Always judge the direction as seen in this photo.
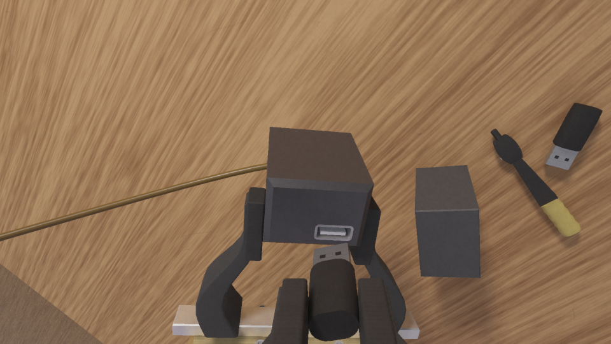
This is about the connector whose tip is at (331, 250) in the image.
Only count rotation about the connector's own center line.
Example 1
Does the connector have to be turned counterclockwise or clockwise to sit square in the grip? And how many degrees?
clockwise, 12.1 deg
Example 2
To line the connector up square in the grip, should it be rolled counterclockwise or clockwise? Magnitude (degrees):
clockwise, 12.1 deg
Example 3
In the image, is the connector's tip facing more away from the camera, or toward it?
away
